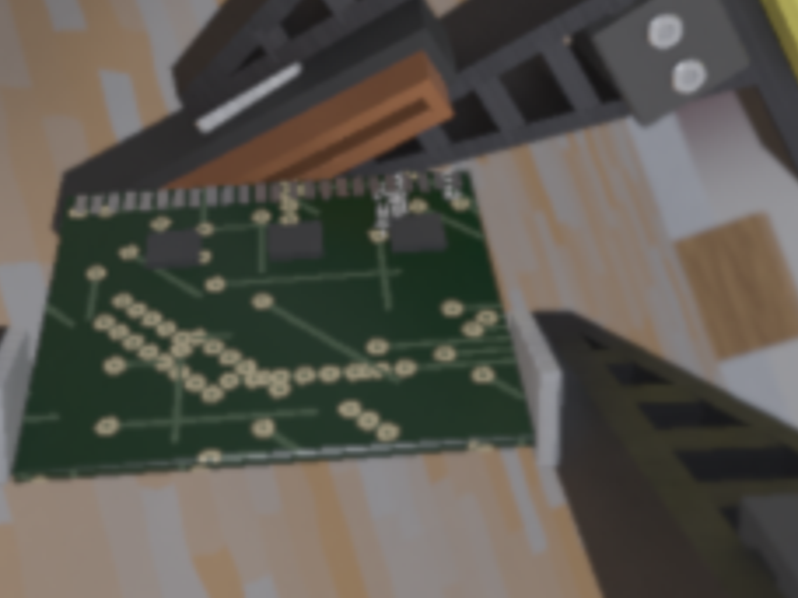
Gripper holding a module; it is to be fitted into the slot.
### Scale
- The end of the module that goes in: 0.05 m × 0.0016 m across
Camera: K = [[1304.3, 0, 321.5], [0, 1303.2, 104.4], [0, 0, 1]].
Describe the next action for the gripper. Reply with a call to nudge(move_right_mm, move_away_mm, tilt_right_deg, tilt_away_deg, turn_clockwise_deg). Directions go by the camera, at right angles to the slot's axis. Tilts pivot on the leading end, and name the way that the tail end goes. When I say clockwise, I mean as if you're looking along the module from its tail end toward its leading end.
nudge(-2.5, 1.5, 0, 0, -28)

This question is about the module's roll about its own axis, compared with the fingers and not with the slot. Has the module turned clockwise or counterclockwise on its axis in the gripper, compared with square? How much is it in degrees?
3° counterclockwise
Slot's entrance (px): (249, 196)
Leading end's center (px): (269, 187)
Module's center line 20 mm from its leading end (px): (271, 291)
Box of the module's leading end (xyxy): [71, 168, 465, 205]
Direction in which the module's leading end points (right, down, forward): [-0.05, -0.53, 0.85]
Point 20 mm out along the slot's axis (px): (249, 301)
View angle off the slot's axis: 36°

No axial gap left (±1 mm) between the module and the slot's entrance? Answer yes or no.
Yes
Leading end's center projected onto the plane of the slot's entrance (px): (268, 186)
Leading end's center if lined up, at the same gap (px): (249, 197)
